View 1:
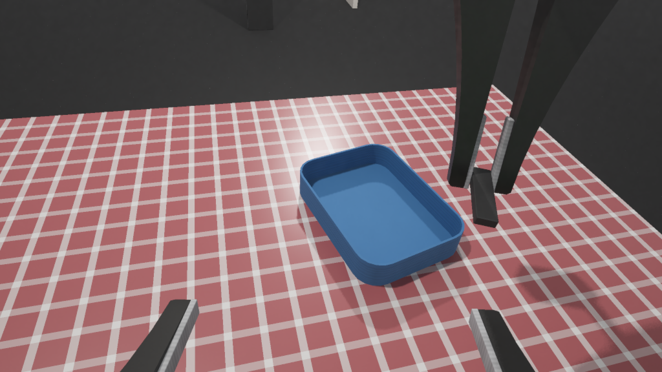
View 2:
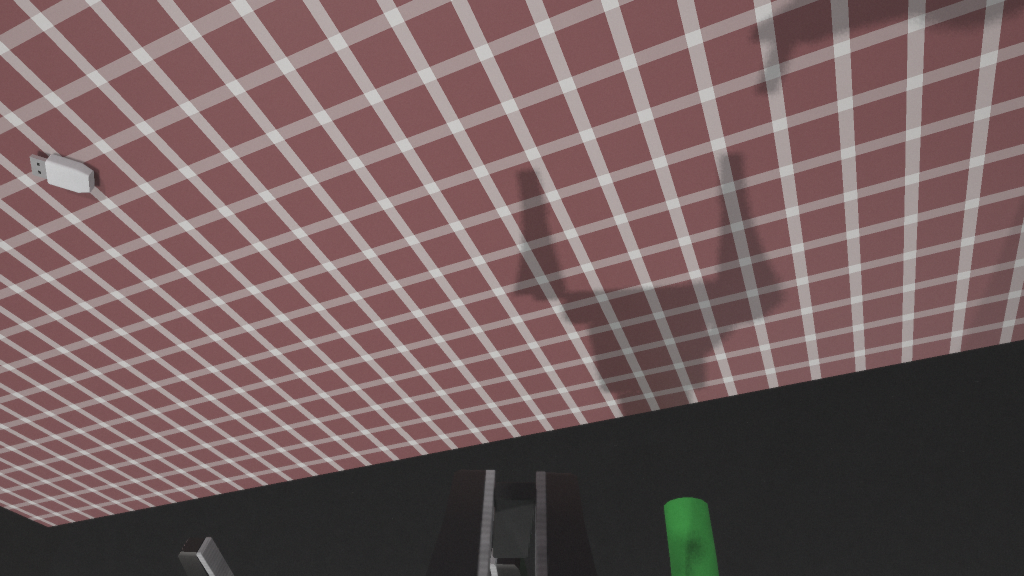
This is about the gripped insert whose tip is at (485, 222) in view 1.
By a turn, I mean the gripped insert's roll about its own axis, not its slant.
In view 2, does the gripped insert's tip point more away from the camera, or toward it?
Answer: Away

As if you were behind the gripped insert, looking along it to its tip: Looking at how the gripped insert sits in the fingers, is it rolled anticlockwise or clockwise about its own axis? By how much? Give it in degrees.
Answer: 3° anticlockwise
